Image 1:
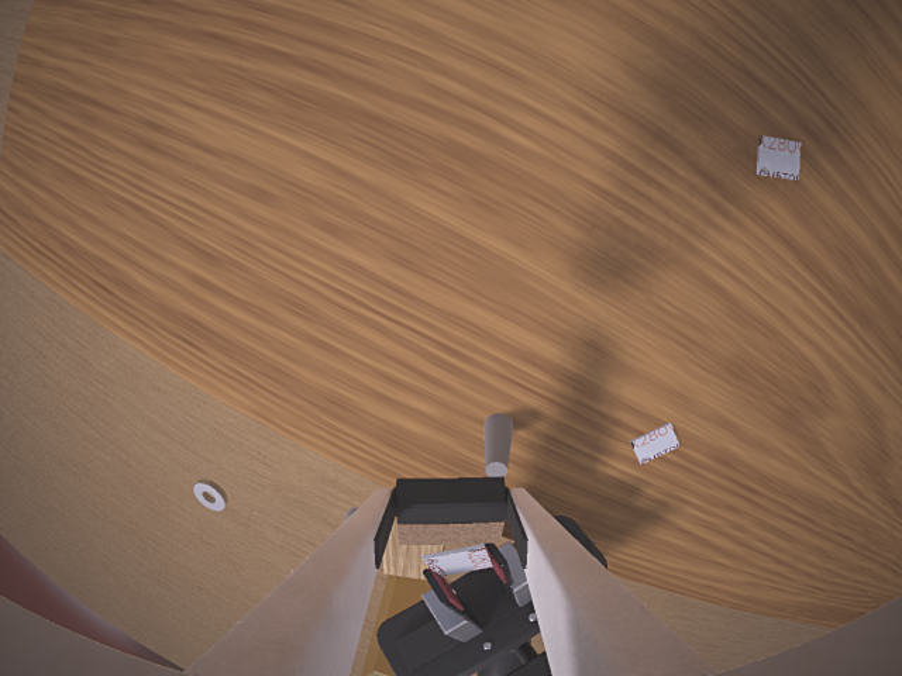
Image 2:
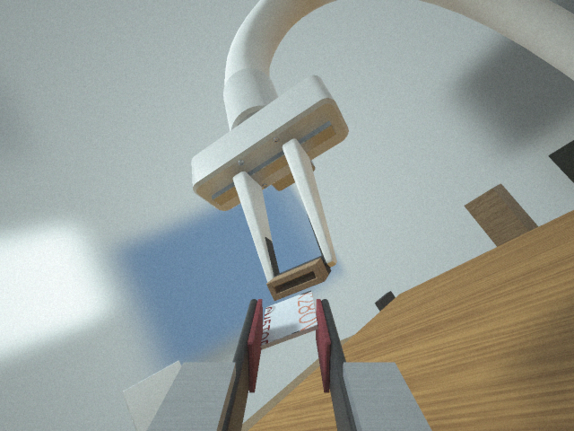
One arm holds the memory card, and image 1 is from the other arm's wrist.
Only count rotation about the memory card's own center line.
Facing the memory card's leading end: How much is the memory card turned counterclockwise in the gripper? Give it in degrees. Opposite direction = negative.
-22
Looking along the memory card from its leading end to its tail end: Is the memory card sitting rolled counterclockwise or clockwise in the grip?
clockwise
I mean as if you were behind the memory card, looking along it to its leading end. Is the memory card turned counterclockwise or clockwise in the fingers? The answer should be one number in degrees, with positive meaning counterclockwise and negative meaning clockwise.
22
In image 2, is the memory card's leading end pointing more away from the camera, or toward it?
away
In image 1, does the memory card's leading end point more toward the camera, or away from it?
toward
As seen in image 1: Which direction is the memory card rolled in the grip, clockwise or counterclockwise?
clockwise
